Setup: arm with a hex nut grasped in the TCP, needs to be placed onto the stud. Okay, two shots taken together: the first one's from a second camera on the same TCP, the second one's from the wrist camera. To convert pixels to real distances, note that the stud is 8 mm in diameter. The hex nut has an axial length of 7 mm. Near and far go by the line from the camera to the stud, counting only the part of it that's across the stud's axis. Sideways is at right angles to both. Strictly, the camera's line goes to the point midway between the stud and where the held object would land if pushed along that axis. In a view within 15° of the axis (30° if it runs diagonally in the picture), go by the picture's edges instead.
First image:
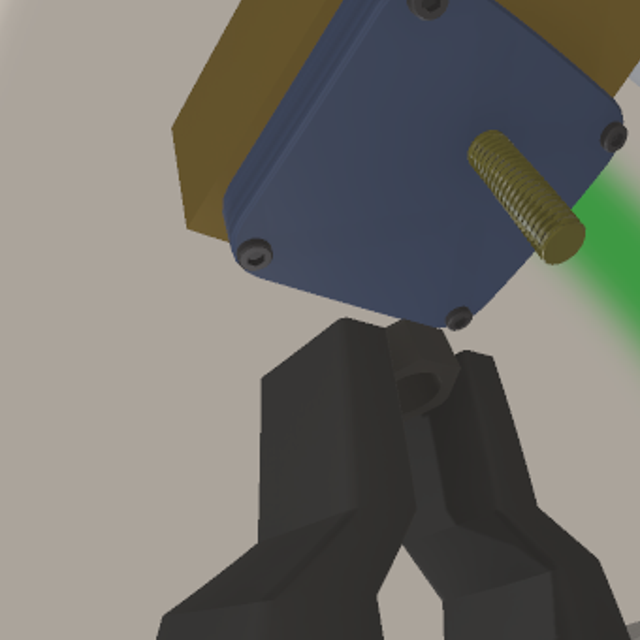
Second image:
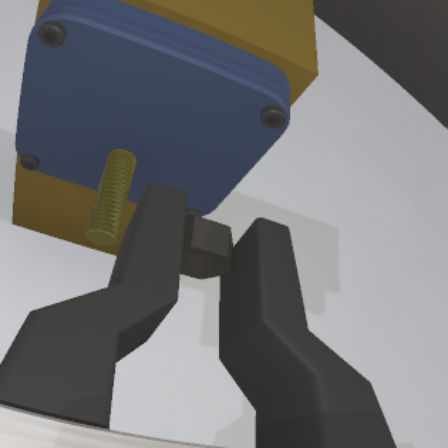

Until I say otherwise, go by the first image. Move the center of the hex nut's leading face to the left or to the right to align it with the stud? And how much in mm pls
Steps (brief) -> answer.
Leading end at (392, 354), stud at (564, 245)
Gap along the axis ≈ 3.9 mm
Pushed straight on, it lands at (383, 332)
Its miss has a component of 202.5 px to the left
Scale that way ≈ 7.22 px/mm
Offset = 202.5 / 7.22 = 28.0 mm
So: 28.0 mm right
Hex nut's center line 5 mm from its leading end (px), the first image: (404, 383)
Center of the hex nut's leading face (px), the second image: (200, 233)
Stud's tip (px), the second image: (100, 239)
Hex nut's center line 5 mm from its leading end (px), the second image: (197, 255)
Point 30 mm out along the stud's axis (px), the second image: (73, 360)
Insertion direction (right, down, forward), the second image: [0.09, -0.86, 0.51]
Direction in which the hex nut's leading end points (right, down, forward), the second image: [0.09, -0.86, 0.51]
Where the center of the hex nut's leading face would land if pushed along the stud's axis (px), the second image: (202, 217)

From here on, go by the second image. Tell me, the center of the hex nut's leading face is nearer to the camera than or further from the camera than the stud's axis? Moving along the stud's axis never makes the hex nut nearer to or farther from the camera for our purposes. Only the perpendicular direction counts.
Nearer

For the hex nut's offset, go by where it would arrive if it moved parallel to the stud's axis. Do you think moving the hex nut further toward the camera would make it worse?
Yes

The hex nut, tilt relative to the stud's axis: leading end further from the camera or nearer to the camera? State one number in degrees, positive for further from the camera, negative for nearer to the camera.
0

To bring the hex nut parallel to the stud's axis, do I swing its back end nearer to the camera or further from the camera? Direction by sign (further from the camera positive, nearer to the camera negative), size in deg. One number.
0
